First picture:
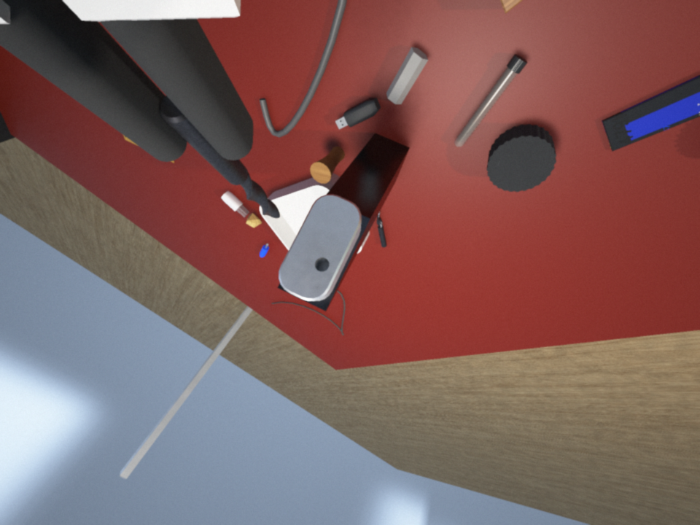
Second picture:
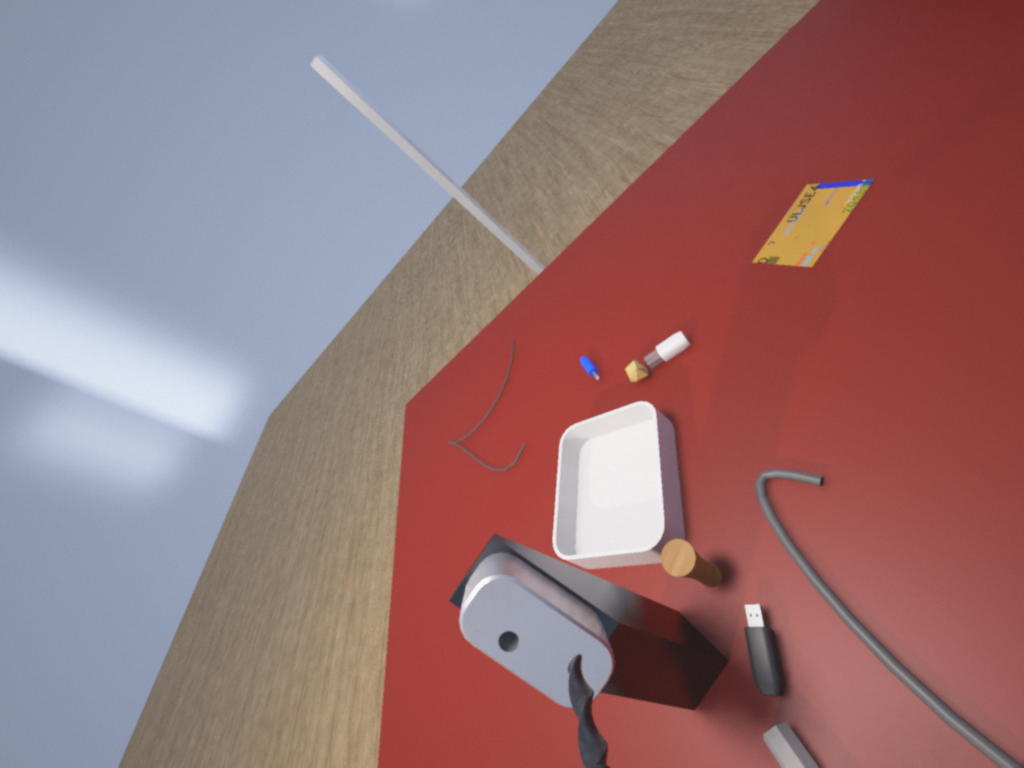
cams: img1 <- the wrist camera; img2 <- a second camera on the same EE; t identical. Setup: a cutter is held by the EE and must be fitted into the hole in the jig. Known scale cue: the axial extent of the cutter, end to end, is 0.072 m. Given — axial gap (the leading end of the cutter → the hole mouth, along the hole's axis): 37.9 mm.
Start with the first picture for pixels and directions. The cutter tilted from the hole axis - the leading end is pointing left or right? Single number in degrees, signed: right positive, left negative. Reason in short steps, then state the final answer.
Leading end at (273, 214)
50 mm back along its center line: (222, 158)
If it were straight, that would be at (222, 158)
The difference has a component of 0.0 px right
At about 3.47 px/mm, that's 0.0 / 3.47 = 0.0 mm
Its rear end leans asin(0.0 / 50) = 0° that way
Answer: 0

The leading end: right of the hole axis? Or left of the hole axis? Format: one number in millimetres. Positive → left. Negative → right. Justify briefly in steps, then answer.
Leading end at (273, 214), hole at (322, 264)
Gap along the axis ≈ 37.9 mm
Pushed straight in, it lands at (291, 234)
Its miss has a component of 31.3 px left
Scale that way ≈ 1.67 px/mm
Offset = 31.3 / 1.67 = 18.7 mm
Answer: 18.7

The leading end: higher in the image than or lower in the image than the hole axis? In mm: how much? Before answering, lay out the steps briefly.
Leading end at (273, 214), hole at (322, 264)
Gap along the axis ≈ 37.9 mm
Pushed straight in, it lands at (291, 234)
Its miss has a component of 30.4 px up in the image
Scale that way ≈ 1.65 px/mm
Offset = 30.4 / 1.65 = 18.4 mm
Answer: 18.4 mm higher

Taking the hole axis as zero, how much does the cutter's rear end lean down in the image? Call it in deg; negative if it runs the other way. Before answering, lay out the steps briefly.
Leading end at (273, 214)
50 mm back along its center line: (222, 158)
If it were straight, that would be at (222, 158)
The difference has a component of 0.0 px up in the image
At about 3.27 px/mm, that's 0.0 / 3.27 = 0.0 mm
Its rear end leans asin(0.0 / 50) = 0° that way
Answer: 0

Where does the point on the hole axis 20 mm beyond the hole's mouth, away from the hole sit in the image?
(317, 259)

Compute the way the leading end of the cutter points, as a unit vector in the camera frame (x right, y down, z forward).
[0.01, 0.14, 0.99]

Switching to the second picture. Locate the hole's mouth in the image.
(508, 641)

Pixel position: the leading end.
(574, 663)

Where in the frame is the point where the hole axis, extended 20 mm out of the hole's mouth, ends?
(508, 674)

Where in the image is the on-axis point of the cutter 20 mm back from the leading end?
(585, 711)

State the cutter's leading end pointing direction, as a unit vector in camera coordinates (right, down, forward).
[0.00, 0.00, 1.00]

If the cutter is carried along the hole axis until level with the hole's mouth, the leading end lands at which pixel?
(561, 603)
